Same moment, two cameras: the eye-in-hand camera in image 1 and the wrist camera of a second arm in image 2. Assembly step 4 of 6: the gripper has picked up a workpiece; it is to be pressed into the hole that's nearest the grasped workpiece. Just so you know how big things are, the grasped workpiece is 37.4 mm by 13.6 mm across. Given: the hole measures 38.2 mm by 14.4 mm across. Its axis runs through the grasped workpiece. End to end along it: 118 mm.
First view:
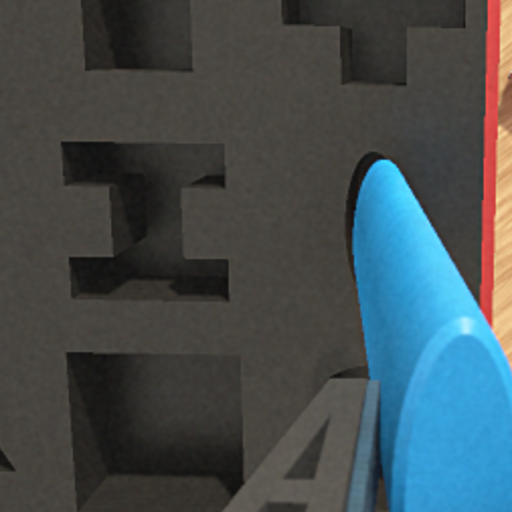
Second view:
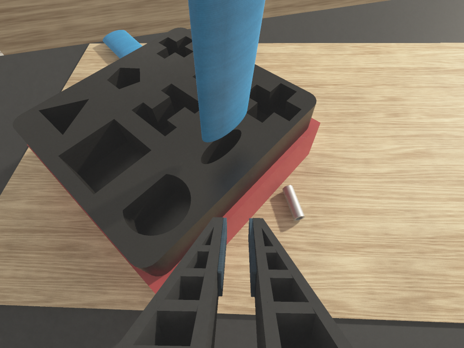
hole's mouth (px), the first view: (373, 226)
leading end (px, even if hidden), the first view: (383, 241)
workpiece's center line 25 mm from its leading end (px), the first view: (391, 268)
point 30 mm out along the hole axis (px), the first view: (361, 252)
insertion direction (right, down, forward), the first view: [0.01, -0.19, 0.98]
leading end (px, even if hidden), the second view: (225, 123)
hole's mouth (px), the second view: (221, 145)
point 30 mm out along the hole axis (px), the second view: (217, 114)
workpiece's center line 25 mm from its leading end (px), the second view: (226, 93)
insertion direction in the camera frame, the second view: [0.02, 0.51, 0.86]
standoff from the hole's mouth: 24.1 mm
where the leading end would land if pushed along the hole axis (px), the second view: (227, 147)
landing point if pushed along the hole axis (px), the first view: (390, 221)
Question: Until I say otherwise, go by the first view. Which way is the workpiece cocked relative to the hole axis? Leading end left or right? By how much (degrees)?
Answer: left, 8°
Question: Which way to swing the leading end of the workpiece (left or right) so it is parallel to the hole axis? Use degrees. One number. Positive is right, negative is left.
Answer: 8
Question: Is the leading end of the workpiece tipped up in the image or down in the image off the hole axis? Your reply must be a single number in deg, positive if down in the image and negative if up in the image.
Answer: -1
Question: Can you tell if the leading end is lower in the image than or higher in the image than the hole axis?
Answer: higher
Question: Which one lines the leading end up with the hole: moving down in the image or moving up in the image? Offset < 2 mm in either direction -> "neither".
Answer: neither
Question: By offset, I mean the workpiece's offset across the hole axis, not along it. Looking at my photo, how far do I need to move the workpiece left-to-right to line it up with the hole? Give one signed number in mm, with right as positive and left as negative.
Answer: -4.3 mm
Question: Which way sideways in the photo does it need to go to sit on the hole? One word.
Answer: left
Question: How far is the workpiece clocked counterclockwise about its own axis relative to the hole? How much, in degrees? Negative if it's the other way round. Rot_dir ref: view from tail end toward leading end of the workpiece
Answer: 0
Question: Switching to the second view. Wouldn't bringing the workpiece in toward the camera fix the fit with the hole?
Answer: No
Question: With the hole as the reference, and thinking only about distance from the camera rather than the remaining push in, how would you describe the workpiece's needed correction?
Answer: Further from the camera
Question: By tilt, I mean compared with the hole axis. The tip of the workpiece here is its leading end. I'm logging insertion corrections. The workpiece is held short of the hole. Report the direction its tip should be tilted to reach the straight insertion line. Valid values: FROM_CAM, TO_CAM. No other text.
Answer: TO_CAM
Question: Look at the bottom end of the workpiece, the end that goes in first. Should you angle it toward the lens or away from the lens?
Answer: toward
